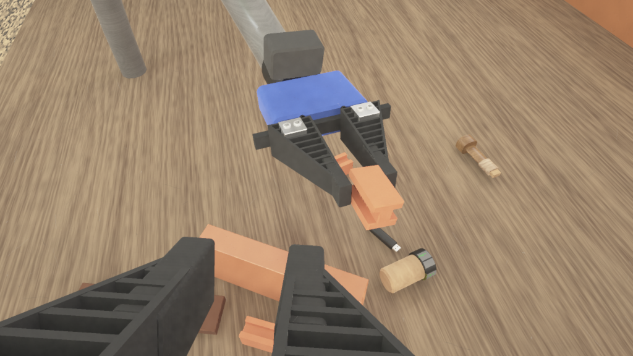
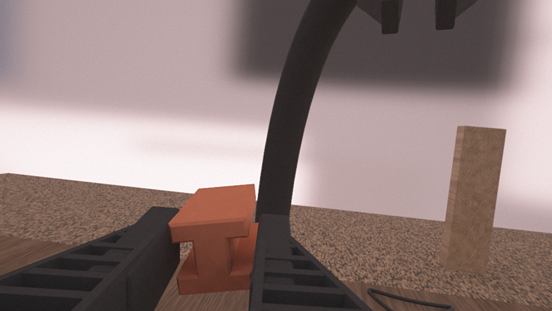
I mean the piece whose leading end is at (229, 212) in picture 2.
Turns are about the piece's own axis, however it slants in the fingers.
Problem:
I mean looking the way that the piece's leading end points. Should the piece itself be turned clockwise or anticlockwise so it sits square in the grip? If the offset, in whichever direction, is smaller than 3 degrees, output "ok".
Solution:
clockwise

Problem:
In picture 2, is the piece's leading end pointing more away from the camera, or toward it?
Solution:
away

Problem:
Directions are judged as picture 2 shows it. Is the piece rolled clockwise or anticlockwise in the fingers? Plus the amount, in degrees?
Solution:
anticlockwise, 9 degrees

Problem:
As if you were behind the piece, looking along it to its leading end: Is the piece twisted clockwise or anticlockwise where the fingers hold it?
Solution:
anticlockwise

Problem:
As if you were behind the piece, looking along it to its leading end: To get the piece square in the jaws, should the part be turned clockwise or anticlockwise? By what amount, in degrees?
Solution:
clockwise, 9 degrees
